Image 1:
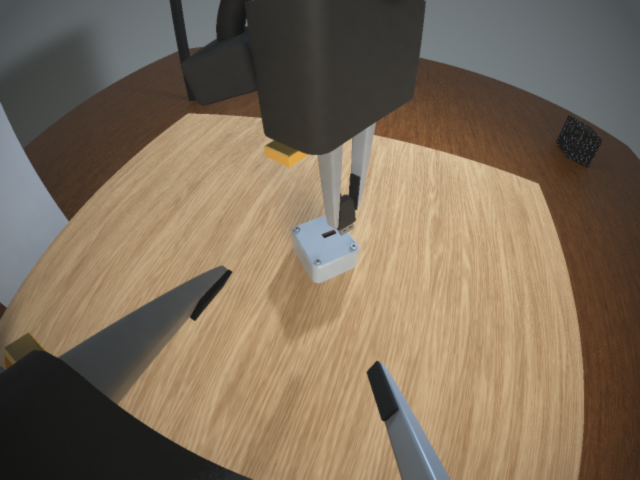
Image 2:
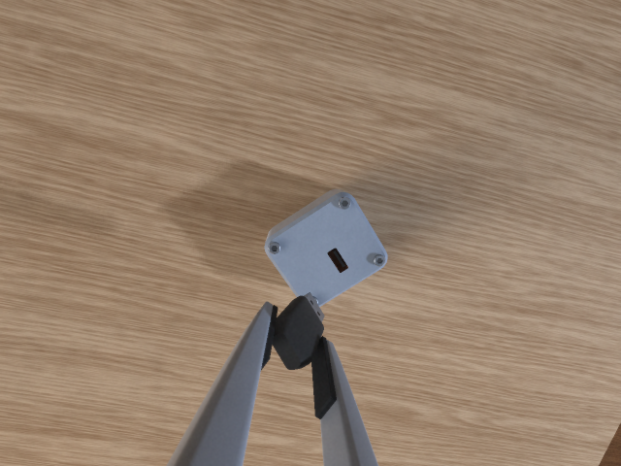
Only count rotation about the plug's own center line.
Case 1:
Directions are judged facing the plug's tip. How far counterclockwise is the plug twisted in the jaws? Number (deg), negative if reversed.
21
